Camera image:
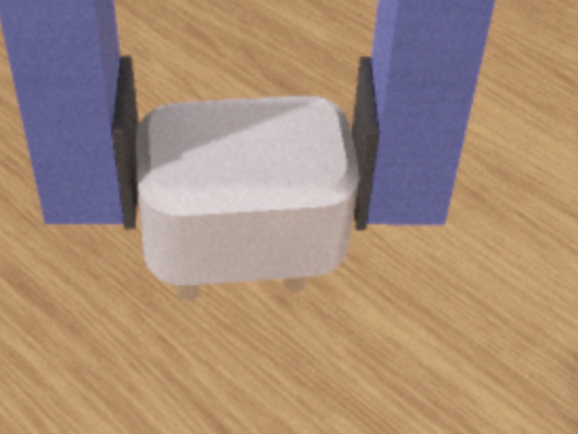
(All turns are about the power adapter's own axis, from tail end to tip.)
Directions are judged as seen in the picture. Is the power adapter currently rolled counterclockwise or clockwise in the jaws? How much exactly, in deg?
Counterclockwise, 6 degrees

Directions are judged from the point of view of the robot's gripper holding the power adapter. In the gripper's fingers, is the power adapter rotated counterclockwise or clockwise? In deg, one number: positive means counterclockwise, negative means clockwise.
6
